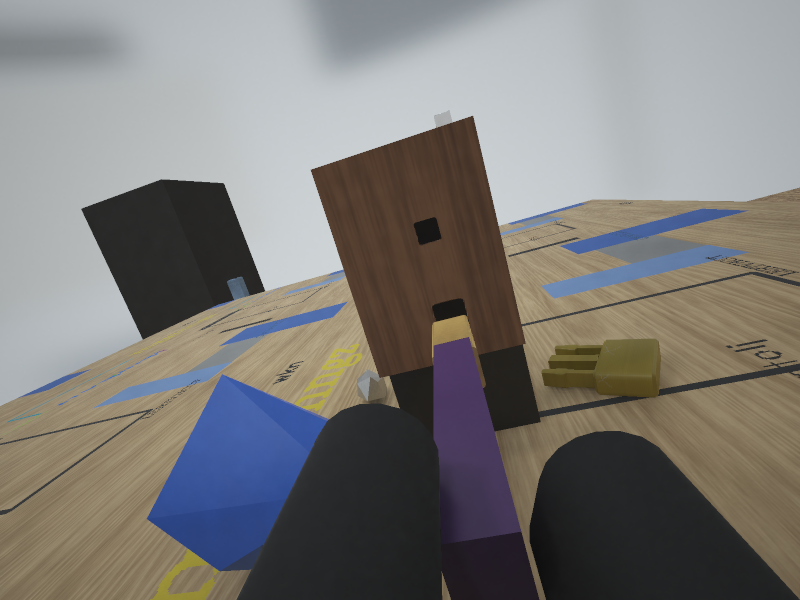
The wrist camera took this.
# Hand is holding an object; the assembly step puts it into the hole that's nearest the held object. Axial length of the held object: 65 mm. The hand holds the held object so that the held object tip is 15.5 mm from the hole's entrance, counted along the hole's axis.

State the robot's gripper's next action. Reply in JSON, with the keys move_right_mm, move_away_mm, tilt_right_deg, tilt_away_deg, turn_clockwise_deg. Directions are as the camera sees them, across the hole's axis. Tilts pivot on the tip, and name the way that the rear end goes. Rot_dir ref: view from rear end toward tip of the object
{"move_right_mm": 0.1, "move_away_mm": 0.1, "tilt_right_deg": 0, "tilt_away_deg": 0, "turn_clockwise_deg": 0}
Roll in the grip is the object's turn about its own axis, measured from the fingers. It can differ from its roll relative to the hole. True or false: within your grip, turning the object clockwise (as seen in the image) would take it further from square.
False
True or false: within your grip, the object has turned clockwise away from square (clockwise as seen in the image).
False
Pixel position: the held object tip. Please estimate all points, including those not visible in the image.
(453, 334)
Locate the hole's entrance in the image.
(450, 316)
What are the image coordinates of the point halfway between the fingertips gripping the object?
(482, 485)
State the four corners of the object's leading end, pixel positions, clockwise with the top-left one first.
(432, 323), (465, 314), (473, 345), (441, 353)
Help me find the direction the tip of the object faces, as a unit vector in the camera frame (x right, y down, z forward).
[0.09, -0.25, 0.97]
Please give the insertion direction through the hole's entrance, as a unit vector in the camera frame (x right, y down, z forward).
[0.09, -0.25, 0.96]
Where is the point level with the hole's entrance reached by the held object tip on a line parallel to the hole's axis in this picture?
(450, 316)
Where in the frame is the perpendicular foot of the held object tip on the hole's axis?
(453, 334)
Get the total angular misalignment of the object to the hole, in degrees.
0°
